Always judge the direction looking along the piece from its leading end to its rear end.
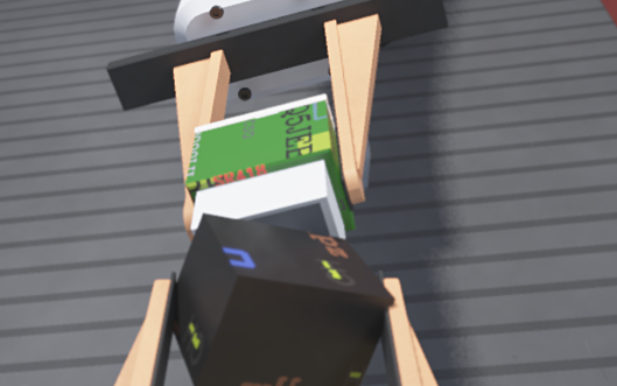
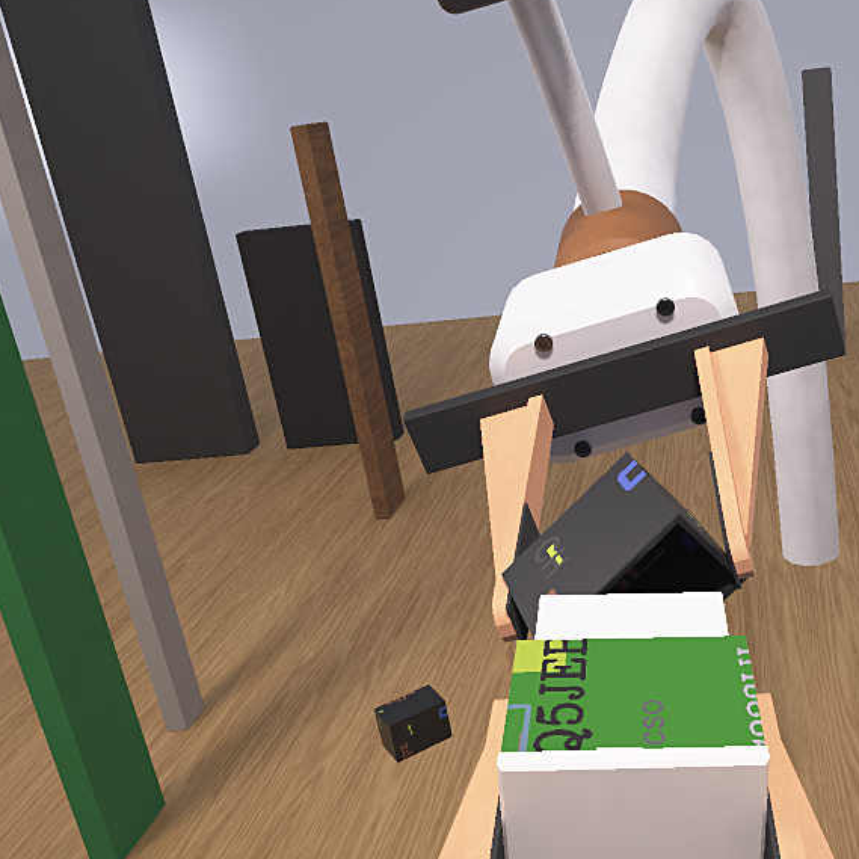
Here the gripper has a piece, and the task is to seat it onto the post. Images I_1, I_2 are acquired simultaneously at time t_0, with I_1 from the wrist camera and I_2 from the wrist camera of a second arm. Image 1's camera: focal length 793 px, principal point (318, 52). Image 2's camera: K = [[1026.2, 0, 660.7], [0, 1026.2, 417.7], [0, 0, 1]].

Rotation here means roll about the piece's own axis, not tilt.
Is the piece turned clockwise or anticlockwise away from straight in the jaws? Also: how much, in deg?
Anticlockwise, 21 degrees
